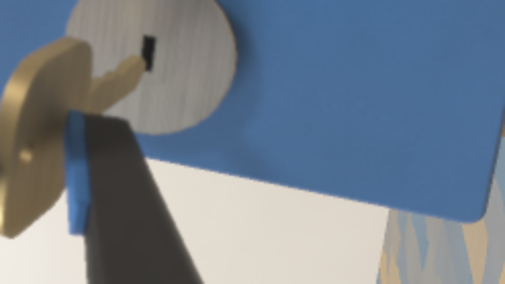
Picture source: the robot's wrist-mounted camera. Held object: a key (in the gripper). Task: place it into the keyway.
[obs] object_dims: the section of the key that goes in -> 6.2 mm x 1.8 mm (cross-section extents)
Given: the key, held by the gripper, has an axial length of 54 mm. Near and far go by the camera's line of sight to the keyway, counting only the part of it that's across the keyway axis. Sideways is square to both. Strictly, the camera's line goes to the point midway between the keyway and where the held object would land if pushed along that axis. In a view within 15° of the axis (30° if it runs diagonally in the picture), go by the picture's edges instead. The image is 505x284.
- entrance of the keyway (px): [147, 53]
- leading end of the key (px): [139, 66]
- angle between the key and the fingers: 28.4 degrees
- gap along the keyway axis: 4 mm
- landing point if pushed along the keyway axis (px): [143, 59]
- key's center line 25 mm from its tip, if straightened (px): [113, 120]

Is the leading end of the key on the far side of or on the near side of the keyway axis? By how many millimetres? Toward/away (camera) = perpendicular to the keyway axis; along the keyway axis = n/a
1 mm to the far side

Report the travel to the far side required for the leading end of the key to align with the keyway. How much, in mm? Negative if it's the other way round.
-1

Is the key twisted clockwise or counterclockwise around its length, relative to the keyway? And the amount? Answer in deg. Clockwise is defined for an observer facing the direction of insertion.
2.5 degrees clockwise

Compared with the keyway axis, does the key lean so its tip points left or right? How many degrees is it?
11.5 degrees right

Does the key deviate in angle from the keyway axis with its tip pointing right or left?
right
